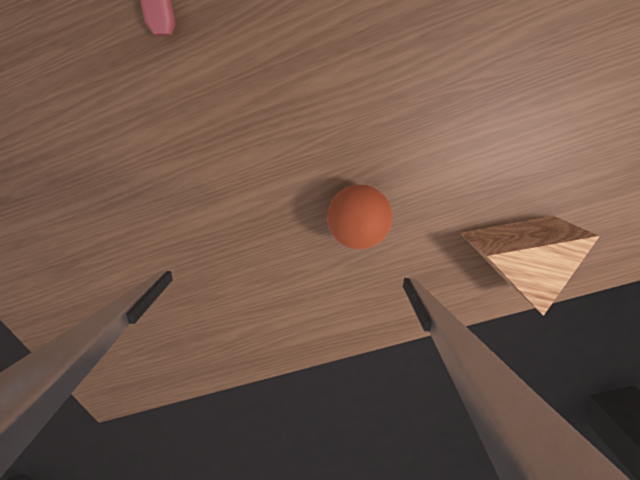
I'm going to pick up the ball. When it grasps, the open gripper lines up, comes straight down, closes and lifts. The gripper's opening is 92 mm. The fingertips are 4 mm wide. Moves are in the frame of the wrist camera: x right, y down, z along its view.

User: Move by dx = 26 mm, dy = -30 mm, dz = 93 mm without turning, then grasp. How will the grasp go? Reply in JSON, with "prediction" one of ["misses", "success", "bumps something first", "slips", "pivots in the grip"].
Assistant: {"prediction": "success"}

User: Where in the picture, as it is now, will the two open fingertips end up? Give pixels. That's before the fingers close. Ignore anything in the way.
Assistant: [274, 216] and [403, 221]

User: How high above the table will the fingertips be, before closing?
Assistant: 29 mm

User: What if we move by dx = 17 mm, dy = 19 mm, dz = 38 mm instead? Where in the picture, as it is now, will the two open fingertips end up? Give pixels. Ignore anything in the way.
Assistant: [240, 302] and [415, 306]

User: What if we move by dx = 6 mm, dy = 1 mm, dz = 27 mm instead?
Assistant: [213, 271] and [400, 276]

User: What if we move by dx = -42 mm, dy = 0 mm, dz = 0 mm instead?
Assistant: [66, 275] and [297, 281]

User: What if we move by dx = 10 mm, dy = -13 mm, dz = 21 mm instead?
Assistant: [215, 243] and [410, 249]

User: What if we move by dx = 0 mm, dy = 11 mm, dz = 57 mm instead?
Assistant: [220, 282] and [376, 286]

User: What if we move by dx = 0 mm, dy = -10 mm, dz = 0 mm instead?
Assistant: [172, 250] and [403, 257]

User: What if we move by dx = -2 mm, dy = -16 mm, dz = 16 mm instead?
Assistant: [185, 234] and [388, 241]
